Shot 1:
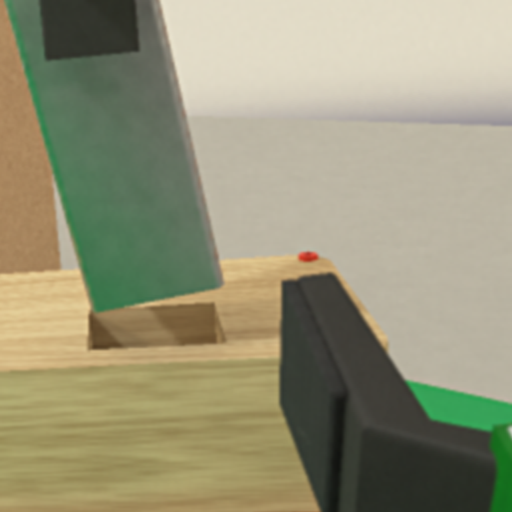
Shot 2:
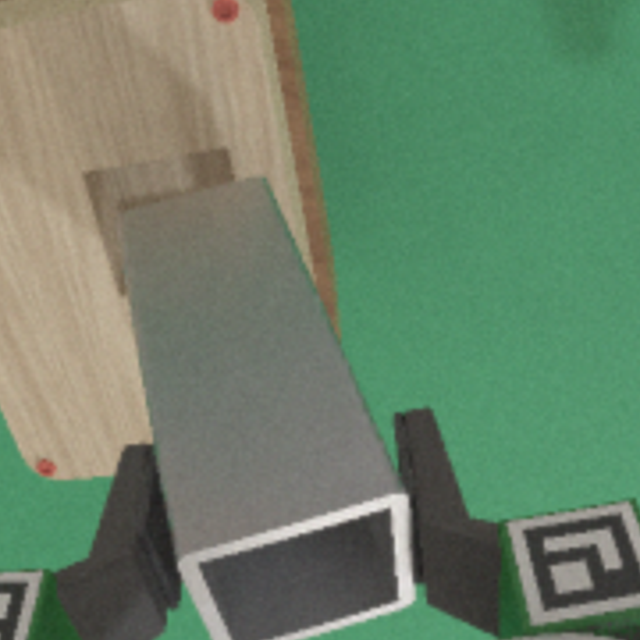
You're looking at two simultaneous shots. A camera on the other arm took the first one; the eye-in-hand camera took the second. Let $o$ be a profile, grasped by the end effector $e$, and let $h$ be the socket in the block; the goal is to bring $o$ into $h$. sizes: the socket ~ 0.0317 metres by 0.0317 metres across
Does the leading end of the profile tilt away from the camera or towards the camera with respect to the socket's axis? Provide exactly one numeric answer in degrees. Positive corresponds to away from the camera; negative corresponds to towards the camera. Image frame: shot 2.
-3
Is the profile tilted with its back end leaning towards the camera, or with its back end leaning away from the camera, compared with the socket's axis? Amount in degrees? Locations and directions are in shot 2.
away, 3°
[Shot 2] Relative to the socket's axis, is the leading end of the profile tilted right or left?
left
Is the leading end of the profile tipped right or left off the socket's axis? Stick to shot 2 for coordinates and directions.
left
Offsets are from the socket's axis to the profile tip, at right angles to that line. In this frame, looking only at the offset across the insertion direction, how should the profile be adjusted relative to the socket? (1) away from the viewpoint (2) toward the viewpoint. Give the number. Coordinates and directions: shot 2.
1
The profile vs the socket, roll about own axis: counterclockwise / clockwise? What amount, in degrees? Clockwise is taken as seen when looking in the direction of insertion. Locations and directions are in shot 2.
0°
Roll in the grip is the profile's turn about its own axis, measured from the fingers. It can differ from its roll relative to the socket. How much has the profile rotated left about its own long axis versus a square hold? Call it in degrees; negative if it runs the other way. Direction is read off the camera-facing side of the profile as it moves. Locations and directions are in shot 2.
-1
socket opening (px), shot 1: (153, 325)
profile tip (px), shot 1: (152, 269)
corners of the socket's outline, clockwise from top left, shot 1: (89, 309), (214, 302), (227, 343), (87, 350)
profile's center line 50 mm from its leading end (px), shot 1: (102, 72)
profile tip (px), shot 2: (205, 255)
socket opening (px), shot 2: (170, 225)
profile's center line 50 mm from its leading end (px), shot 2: (262, 441)
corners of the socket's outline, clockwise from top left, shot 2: (81, 172), (228, 147), (255, 277), (119, 297)
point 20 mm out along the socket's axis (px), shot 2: (159, 273)
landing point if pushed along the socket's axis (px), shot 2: (212, 216)
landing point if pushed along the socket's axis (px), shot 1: (157, 337)
